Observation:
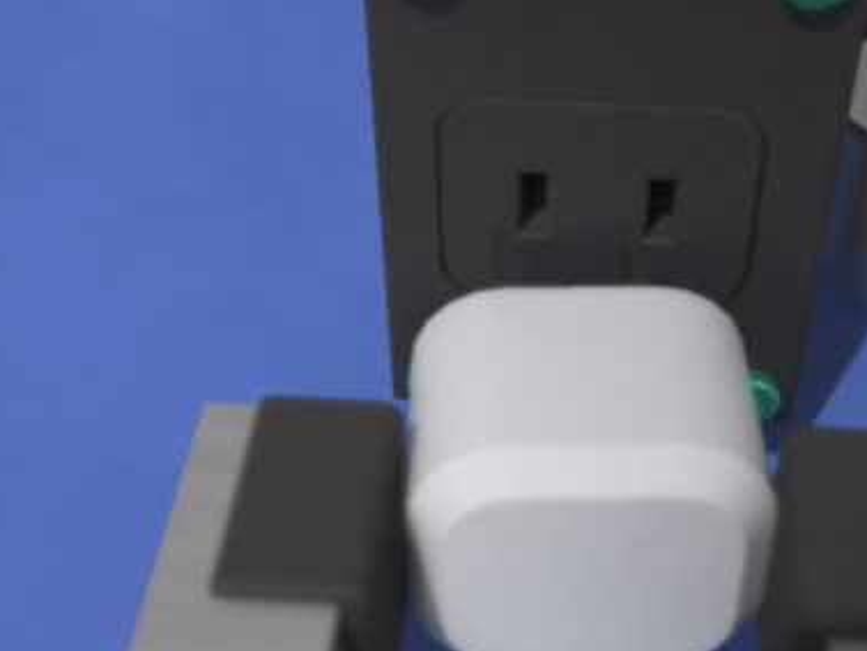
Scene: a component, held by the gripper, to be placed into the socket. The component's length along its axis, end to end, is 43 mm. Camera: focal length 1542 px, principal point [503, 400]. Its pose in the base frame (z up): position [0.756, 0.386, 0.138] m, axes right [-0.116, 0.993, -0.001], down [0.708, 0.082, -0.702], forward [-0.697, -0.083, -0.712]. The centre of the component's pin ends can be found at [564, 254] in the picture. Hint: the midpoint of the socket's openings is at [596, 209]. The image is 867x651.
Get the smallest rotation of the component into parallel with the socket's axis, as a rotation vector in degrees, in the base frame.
[0, 4, -6]

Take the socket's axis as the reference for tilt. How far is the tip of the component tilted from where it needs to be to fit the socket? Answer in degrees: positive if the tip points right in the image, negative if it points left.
-6°

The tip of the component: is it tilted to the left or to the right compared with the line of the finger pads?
Left

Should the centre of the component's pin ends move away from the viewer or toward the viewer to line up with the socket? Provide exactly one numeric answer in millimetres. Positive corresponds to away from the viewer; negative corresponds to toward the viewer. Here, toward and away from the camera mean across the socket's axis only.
-0.2

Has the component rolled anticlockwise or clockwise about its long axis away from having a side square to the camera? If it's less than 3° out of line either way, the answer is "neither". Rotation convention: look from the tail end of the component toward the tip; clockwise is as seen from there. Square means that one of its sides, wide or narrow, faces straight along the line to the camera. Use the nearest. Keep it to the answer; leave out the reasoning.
Clockwise

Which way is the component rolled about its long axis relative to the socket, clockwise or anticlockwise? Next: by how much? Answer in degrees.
0°

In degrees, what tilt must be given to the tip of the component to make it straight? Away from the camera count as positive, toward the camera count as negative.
-4°

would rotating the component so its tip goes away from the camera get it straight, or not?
no

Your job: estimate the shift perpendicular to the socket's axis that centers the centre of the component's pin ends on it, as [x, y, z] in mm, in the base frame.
[-0.1, 2.8, 0.2]

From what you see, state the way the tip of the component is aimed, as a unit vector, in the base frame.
[-0.99, -0.13, -0.07]

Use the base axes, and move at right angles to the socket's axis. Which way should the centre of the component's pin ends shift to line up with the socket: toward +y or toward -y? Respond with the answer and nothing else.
+y

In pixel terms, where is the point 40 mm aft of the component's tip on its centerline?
[588, 559]

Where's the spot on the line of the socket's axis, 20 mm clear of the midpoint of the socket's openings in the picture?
[588, 347]

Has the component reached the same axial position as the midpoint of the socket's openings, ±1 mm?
No

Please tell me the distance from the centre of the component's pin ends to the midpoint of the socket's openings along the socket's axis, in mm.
7.0 mm

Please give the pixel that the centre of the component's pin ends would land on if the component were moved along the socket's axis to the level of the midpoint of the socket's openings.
[568, 209]

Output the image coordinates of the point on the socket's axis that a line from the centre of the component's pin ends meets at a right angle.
[593, 254]

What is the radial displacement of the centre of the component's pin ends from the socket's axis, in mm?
2.8 mm
